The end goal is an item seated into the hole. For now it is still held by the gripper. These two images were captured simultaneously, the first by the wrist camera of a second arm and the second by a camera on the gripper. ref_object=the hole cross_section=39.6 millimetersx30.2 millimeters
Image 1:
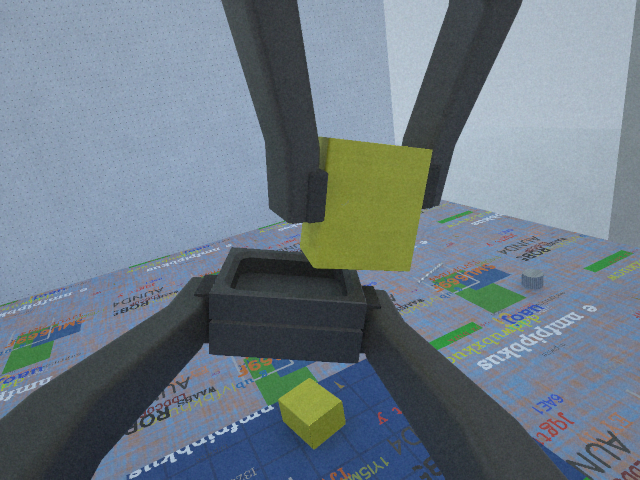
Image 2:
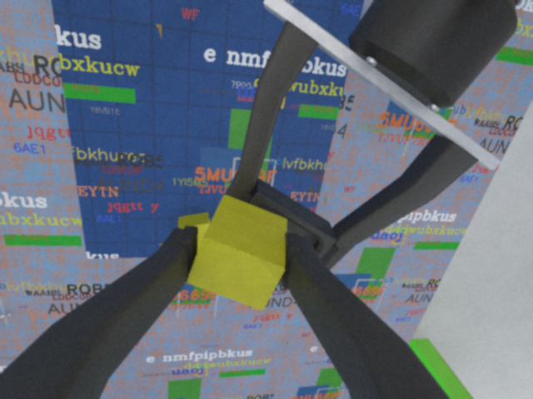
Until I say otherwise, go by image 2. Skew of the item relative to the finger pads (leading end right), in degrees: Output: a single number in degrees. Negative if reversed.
6
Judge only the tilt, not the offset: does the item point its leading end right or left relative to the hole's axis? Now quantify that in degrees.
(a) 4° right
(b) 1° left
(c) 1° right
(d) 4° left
a
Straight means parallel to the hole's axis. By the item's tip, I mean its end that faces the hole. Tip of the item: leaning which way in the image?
Right
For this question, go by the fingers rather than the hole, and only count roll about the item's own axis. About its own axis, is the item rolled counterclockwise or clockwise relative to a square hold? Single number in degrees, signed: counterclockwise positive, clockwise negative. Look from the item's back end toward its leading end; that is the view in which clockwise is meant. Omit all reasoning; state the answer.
-16
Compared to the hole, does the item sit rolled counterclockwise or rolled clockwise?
Counterclockwise
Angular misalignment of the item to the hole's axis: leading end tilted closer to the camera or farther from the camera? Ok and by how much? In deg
Closer, 3°
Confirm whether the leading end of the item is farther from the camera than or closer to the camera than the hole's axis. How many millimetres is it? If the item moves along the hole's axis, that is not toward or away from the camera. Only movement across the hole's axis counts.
Closer, 15.3 mm
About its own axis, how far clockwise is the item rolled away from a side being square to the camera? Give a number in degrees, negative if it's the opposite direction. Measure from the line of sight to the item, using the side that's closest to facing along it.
8
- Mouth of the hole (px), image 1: (290,271)
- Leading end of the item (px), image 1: (352,258)
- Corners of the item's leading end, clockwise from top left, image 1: (299,246), (383,250), (411,271), (313,268)
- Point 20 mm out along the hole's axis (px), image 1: (294,218)
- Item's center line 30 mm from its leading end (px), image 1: (365,170)
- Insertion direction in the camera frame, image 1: [-0.08, 0.94, 0.34]
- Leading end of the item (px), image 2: (247,226)
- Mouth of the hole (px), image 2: (276,245)
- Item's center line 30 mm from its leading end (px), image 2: (238,262)
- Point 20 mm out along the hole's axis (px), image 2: (277,266)
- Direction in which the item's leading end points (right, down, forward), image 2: [0.10, -0.42, 0.90]
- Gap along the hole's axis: 8.9 mm
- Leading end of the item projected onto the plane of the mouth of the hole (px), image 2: (248,218)
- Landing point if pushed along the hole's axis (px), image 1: (349,282)
